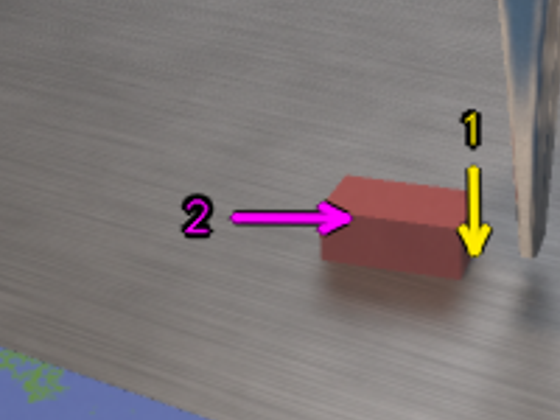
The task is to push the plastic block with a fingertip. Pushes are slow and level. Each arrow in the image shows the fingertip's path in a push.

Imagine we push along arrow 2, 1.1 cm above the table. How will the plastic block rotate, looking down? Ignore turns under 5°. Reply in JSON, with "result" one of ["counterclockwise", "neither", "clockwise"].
{"result": "neither"}
